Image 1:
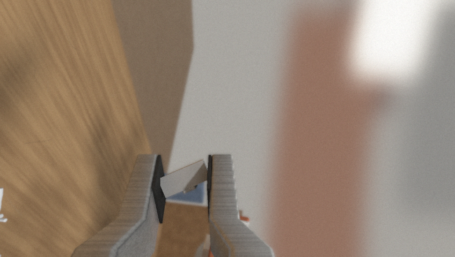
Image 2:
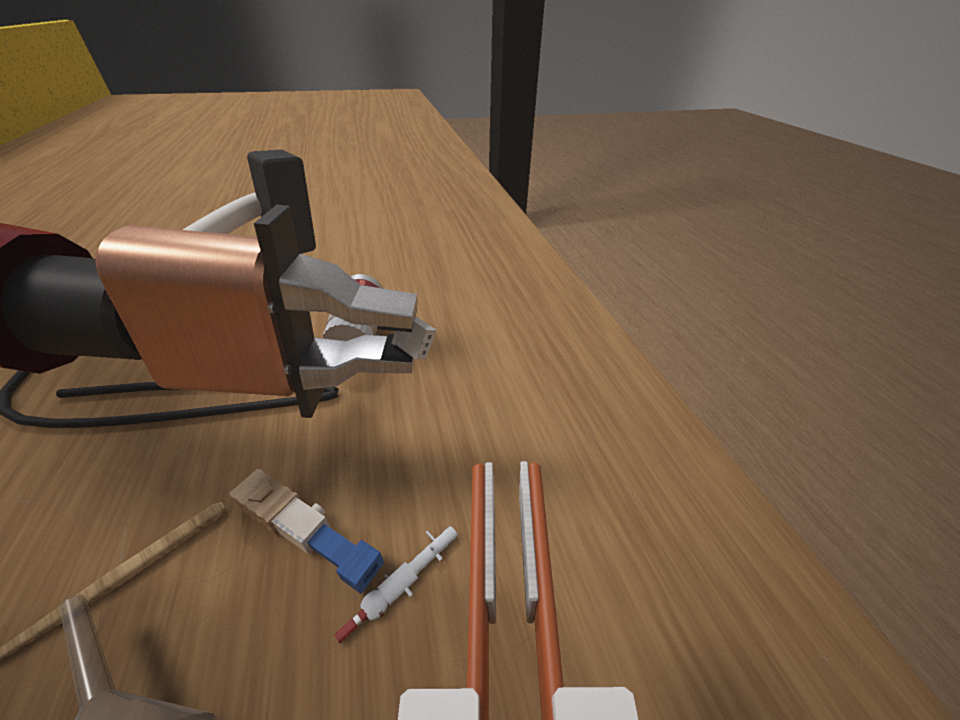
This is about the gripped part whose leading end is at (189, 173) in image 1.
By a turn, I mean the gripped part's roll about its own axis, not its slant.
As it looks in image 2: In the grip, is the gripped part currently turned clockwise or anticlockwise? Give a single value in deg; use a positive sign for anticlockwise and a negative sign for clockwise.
-23.1
